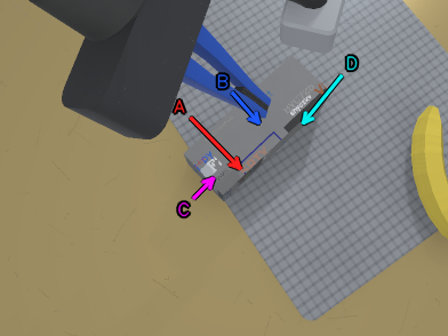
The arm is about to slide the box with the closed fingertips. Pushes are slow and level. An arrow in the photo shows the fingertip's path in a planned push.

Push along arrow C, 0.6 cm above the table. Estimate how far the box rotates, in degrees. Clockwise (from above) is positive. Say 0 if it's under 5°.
0
